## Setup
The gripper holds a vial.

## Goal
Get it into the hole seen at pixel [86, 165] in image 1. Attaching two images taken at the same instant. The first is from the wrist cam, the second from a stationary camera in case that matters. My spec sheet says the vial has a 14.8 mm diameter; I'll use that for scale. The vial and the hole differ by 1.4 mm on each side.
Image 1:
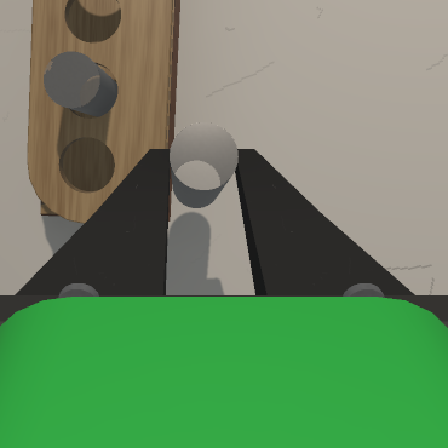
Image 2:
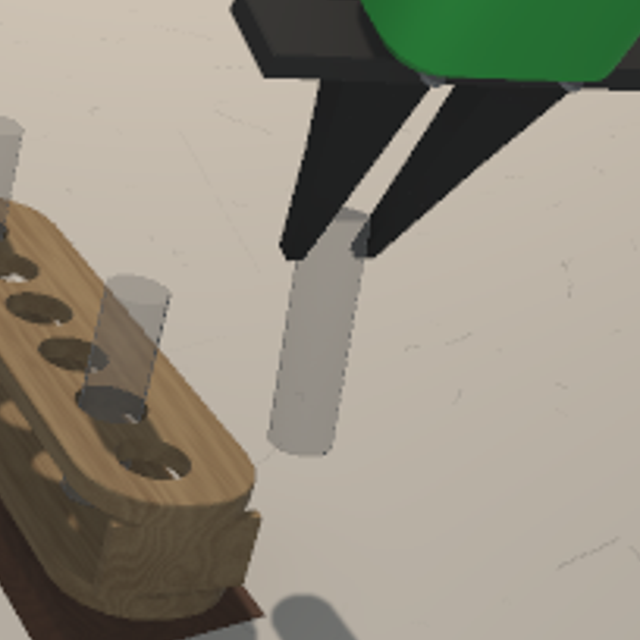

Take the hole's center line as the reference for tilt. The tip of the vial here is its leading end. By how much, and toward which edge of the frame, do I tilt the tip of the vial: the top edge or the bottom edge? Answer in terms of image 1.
10.6° toward the top edge

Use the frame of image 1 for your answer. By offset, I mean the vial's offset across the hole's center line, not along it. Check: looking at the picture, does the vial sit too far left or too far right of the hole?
Too far right

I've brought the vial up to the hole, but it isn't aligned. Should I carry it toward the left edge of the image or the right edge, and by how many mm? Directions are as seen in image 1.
The left edge, 34.4 mm

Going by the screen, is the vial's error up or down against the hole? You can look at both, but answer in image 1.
The error is down on the screen.

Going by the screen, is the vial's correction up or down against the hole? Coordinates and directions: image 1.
The correction is up on the screen.

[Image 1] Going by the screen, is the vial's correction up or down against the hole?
The correction is up on the screen.
